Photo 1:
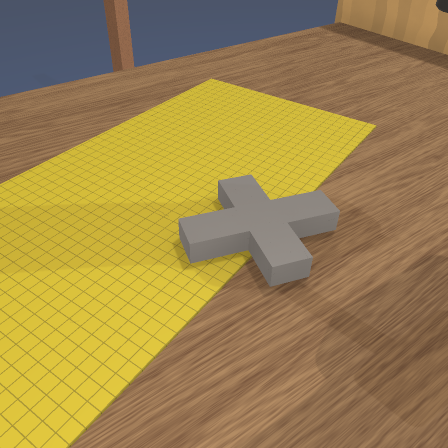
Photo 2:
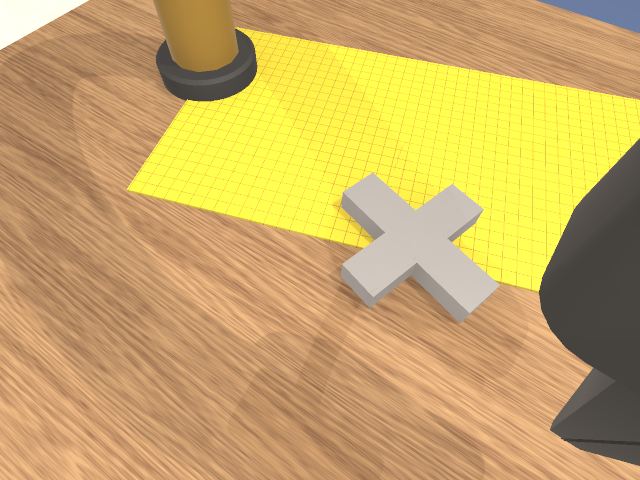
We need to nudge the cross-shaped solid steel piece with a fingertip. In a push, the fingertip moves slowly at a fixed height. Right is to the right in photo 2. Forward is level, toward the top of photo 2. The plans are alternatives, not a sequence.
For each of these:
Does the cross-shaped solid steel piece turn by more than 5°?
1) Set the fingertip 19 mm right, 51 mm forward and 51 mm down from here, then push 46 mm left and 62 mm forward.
No
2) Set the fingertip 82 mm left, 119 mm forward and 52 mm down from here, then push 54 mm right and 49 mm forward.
Yes
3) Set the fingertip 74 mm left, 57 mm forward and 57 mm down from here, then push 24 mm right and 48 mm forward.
Yes
